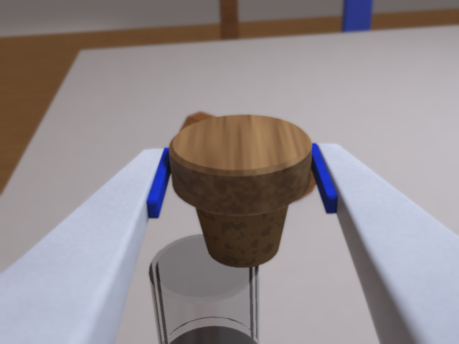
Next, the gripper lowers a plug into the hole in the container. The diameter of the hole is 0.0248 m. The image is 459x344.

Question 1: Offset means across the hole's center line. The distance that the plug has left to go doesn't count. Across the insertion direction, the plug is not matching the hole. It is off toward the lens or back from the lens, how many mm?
Back from the lens, 5 mm.
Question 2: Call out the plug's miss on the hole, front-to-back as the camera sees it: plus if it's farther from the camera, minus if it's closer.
+5 mm
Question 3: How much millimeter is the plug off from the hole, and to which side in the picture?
10 mm to the right
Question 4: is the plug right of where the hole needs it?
yes
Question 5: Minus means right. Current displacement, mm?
-10 mm
